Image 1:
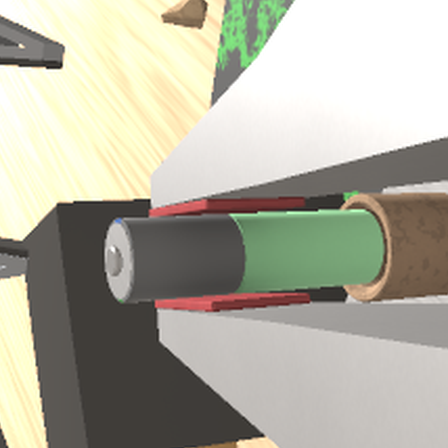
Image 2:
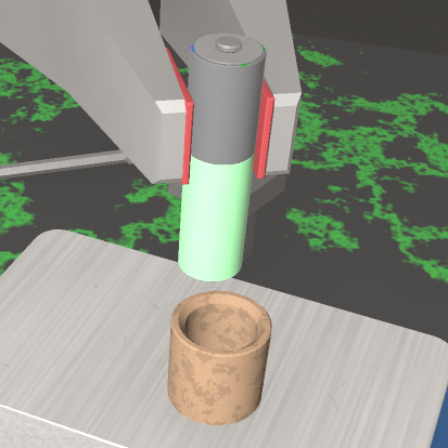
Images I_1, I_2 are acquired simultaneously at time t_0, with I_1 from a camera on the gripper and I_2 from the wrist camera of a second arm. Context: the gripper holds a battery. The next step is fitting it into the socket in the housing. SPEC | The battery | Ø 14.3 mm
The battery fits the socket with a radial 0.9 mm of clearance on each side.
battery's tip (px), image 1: (363, 246)
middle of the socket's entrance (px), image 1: (360, 248)
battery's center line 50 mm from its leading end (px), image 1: (117, 260)
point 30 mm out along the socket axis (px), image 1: (230, 255)
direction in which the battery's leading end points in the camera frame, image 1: [0.86, -0.07, 0.50]
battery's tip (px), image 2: (209, 263)
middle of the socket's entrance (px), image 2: (221, 321)
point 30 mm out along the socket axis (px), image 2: (233, 206)
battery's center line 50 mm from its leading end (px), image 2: (228, 47)
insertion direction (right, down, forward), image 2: [-0.06, 0.71, 0.70]
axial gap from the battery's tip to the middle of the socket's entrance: 0.0073 m
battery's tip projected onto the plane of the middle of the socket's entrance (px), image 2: (207, 288)
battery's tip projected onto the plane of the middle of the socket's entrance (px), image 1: (394, 244)
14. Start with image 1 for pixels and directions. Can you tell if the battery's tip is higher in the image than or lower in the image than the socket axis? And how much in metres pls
higher, 0.0003 m
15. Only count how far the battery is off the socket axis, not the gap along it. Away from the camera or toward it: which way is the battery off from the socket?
toward
